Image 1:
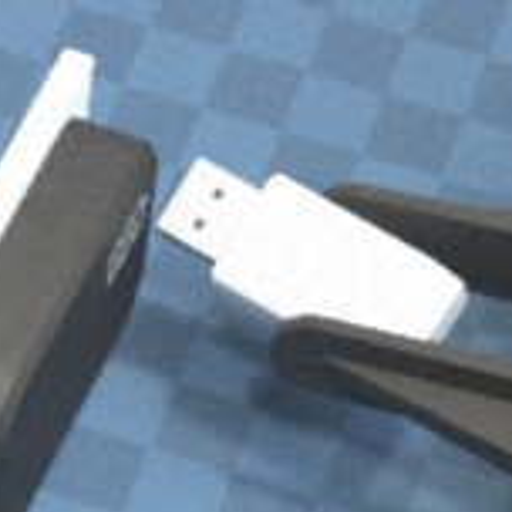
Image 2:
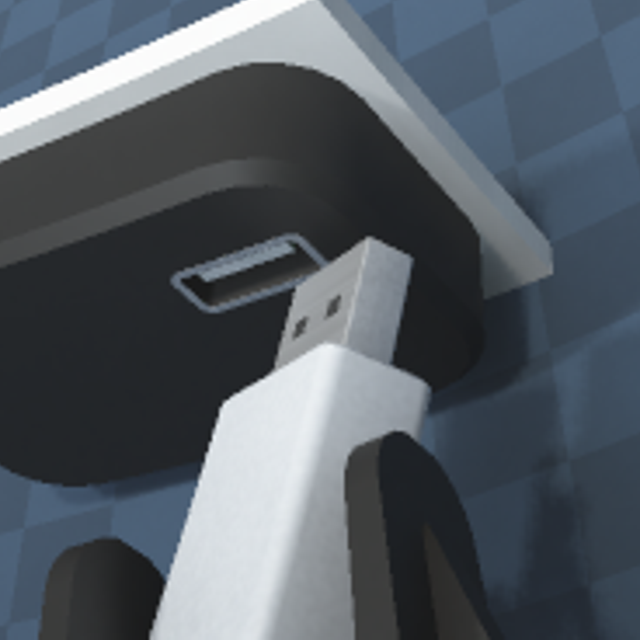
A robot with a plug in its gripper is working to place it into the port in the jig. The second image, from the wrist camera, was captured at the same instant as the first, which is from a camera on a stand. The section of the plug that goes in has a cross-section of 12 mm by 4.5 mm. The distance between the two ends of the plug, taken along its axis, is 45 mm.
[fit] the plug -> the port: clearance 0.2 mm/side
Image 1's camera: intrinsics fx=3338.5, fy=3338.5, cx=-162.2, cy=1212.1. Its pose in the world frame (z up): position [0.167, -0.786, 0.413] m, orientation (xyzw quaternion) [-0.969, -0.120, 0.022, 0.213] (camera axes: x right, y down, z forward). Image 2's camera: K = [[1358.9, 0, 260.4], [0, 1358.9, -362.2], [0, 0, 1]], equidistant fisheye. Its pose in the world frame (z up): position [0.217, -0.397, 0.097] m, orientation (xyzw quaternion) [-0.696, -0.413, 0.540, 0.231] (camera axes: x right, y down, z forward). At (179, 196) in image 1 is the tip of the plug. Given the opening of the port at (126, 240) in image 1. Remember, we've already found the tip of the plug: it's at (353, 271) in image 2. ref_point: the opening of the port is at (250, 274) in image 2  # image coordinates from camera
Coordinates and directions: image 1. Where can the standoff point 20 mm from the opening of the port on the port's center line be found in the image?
(250, 284)
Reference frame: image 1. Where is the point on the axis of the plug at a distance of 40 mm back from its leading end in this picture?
(403, 323)
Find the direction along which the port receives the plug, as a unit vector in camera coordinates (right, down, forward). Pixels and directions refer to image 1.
[-0.91, -0.38, 0.17]
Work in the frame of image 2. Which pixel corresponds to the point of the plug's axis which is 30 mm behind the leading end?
(270, 597)
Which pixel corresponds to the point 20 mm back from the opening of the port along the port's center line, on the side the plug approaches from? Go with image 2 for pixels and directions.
(229, 462)
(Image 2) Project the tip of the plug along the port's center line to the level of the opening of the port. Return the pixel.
(354, 235)
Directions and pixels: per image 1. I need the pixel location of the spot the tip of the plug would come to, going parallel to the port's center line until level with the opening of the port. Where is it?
(154, 187)
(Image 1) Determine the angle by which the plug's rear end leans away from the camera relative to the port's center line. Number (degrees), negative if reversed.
-7
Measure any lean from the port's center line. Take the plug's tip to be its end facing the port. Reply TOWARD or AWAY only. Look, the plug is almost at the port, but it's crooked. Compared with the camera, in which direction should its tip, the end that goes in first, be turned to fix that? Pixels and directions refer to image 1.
TOWARD
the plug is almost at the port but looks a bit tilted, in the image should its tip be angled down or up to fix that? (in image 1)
its tip should be angled down.
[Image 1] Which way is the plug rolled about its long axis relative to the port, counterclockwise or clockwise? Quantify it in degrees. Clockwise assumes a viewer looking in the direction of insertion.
Counterclockwise, 25°
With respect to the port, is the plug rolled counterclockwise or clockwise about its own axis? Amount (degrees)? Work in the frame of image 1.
Counterclockwise, 25°
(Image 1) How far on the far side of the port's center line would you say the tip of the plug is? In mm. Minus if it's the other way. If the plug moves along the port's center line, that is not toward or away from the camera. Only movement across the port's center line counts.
7
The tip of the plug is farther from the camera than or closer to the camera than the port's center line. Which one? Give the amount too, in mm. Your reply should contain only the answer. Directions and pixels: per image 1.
Farther, 7 mm
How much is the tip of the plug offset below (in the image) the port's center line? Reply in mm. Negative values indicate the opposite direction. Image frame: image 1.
-8
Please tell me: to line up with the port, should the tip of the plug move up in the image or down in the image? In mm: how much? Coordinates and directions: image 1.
Down, 8 mm
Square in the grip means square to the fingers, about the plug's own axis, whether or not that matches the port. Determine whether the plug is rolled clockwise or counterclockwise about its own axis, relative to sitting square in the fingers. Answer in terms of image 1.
Counterclockwise
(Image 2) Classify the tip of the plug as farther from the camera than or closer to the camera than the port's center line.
Closer
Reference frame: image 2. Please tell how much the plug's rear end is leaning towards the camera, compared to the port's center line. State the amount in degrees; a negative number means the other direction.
-7
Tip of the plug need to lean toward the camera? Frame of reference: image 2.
No
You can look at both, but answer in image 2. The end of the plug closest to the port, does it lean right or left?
It leans right.
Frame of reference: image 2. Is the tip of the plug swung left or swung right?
It's swung right.
